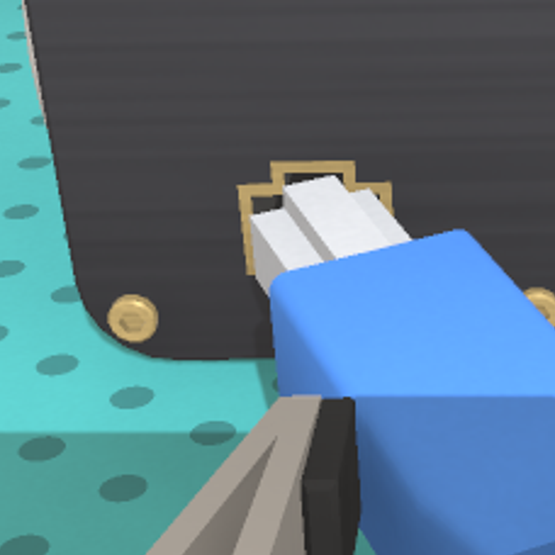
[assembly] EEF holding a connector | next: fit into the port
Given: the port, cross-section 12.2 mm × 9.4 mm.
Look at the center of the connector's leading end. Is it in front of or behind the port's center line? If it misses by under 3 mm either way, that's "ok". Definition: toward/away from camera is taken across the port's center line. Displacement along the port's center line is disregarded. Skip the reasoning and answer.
ok

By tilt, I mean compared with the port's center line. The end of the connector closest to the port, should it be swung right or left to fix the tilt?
It should be swung right.

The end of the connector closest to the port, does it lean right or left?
It leans left.
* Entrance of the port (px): [318, 229]
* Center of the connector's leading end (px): [311, 231]
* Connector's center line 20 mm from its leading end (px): [395, 345]
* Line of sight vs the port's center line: 26°
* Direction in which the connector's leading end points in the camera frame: [-0.43, -0.56, 0.71]
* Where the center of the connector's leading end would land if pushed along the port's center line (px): [315, 213]
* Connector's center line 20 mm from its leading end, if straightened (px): [287, 337]
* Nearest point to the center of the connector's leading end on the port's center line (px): [313, 247]
